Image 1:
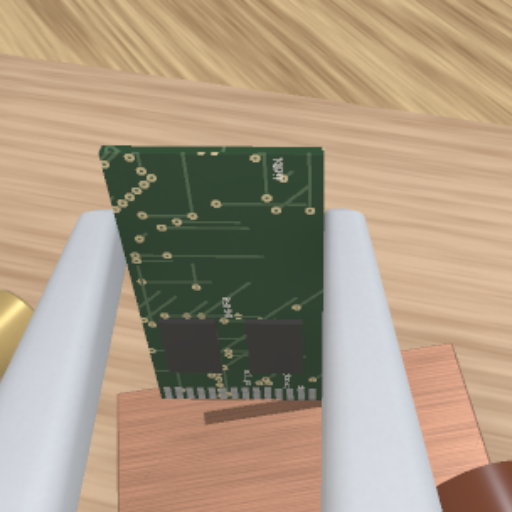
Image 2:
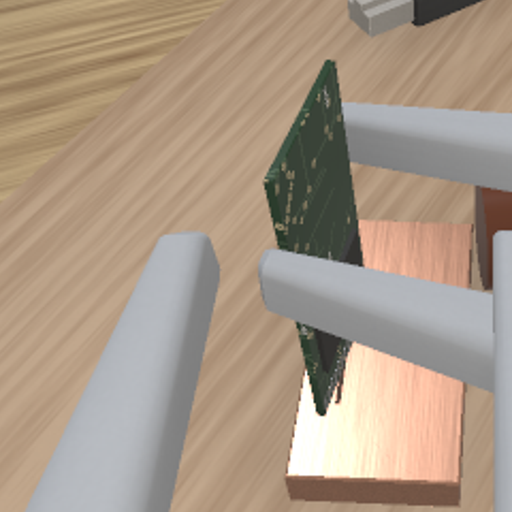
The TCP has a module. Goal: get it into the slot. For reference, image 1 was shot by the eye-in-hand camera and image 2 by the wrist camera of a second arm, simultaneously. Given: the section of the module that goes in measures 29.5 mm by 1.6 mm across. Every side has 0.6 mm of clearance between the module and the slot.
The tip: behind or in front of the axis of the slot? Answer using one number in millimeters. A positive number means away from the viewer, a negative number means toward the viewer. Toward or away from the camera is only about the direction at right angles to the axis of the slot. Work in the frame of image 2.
-7.3
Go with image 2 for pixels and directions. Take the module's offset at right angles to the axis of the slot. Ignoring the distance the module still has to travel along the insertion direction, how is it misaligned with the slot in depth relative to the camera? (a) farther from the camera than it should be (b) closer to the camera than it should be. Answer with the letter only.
b
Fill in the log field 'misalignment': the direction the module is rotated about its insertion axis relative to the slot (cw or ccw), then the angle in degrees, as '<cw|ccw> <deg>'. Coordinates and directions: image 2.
cw 10
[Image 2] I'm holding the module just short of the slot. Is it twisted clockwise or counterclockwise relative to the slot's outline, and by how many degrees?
Clockwise, 10 degrees.
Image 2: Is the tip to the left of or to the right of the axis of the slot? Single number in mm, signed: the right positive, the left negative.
-1.7
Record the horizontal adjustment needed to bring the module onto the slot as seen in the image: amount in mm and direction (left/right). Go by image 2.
1.7 mm right
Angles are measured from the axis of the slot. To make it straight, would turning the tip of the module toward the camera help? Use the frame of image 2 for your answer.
No
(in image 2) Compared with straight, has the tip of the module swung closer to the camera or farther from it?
closer
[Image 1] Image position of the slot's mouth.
[284, 406]
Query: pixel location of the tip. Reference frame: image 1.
[242, 396]
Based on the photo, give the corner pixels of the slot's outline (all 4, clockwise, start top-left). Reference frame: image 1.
[203, 412], [363, 387], [365, 399], [204, 425]
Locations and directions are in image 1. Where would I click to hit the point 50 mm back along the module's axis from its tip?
[217, 195]
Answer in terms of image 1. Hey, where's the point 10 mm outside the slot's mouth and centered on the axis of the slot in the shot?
[281, 377]
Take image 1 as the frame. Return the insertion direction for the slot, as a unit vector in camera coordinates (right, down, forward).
[0.02, 0.64, 0.77]
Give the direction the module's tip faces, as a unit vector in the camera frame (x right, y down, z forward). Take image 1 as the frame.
[0.00, 0.67, 0.74]
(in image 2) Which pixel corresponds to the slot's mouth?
[351, 341]
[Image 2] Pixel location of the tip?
[344, 355]
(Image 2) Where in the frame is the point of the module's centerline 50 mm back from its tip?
[308, 158]
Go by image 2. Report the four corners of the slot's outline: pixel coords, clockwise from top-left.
[352, 284], [365, 284], [349, 405], [334, 404]
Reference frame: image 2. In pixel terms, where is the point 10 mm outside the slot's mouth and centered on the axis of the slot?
[347, 310]
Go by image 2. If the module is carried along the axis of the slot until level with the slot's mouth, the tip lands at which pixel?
[346, 371]
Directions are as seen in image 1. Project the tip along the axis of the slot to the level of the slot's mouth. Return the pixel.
[245, 412]
